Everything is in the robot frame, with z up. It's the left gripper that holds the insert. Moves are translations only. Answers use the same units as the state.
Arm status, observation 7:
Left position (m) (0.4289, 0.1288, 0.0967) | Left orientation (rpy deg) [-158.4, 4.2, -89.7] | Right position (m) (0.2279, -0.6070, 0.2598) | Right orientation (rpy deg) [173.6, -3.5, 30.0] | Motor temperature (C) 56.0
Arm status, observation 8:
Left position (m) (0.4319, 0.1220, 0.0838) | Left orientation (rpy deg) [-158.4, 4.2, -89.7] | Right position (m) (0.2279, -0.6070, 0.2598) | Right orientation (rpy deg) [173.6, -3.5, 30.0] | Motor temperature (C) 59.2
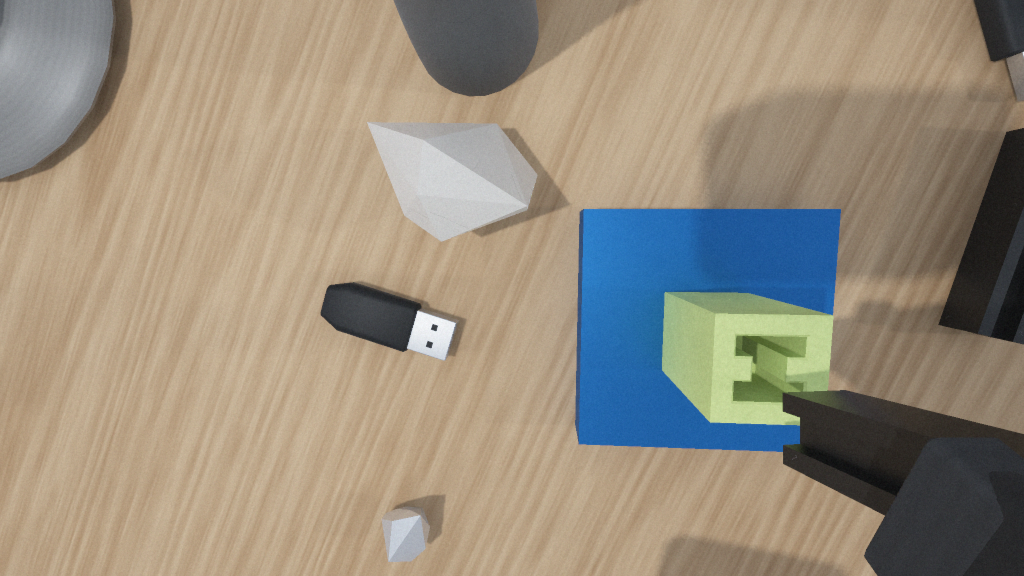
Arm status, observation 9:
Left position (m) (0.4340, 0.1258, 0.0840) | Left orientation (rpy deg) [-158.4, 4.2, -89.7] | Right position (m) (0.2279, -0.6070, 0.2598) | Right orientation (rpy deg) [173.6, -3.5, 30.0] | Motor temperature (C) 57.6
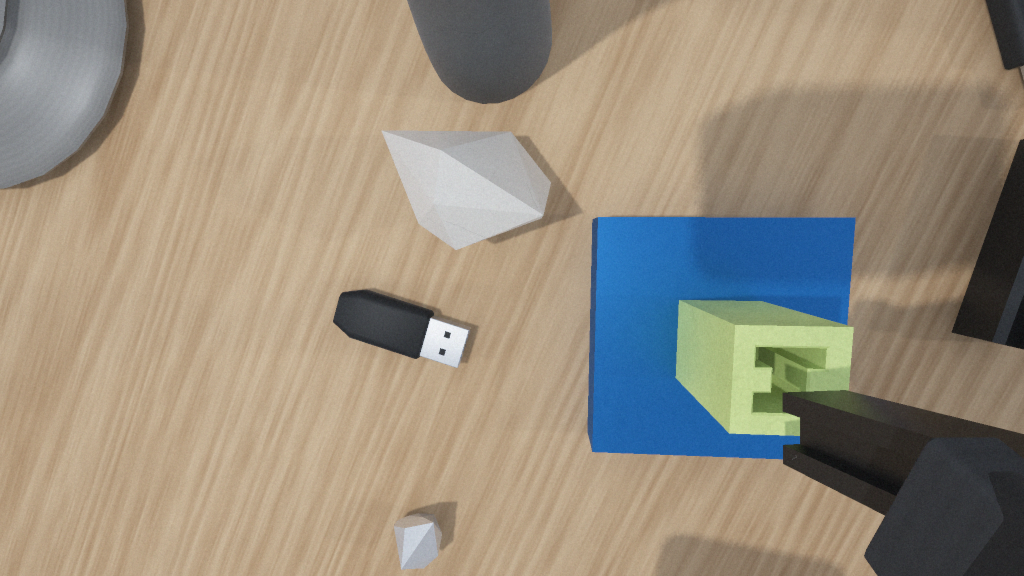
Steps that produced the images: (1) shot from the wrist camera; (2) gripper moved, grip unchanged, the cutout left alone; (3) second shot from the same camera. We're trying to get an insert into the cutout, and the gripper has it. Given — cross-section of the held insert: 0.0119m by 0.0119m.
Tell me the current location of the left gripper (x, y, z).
(0.4340, 0.1258, 0.0840)
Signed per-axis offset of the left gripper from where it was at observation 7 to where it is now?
(0.0051, -0.0030, -0.0127)
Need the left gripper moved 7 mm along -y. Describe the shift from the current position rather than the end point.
(0.0000, -0.0070, 0.0000)
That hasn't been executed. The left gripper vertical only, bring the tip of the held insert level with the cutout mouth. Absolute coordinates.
(0.4340, 0.1258, 0.0752)
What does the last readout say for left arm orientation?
[-158.4, 4.2, -89.7]
